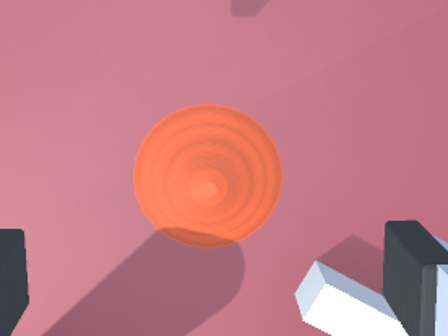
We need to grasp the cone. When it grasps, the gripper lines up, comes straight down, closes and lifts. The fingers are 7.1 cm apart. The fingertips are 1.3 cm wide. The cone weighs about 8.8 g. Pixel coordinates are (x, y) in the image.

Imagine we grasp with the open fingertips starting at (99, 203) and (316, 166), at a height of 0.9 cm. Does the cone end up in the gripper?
No
